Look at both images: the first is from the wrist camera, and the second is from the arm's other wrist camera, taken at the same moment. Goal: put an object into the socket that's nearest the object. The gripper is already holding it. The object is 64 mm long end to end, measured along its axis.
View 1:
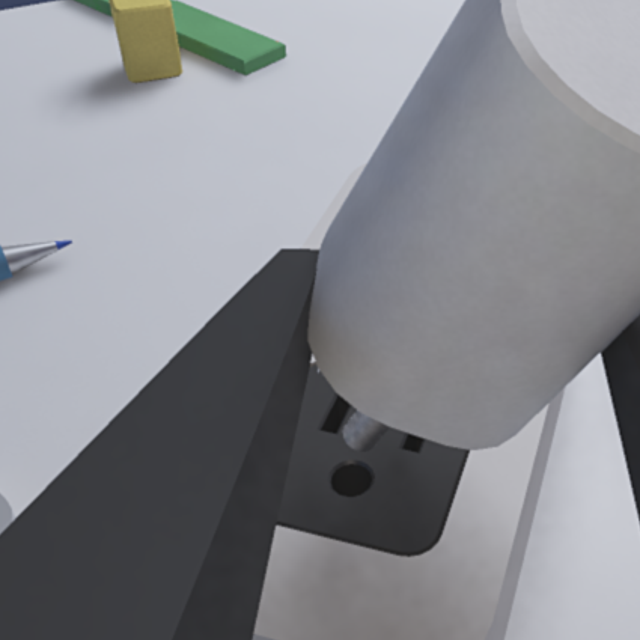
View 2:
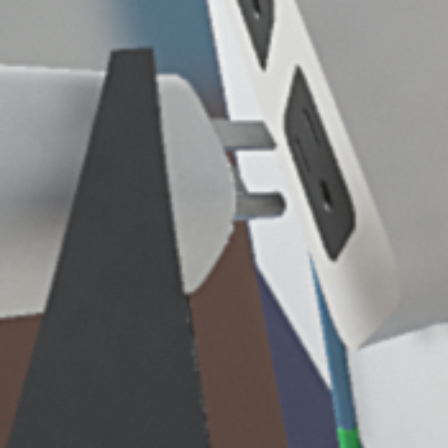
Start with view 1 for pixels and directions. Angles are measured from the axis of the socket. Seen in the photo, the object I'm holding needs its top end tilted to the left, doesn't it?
Yes
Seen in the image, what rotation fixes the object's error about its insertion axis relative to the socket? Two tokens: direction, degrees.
clockwise 15
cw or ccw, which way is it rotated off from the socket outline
ccw
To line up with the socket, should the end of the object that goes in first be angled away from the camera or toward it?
toward
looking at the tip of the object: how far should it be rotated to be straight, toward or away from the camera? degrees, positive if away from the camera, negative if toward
-9°
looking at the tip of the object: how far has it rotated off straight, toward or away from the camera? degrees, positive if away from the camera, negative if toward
+9°
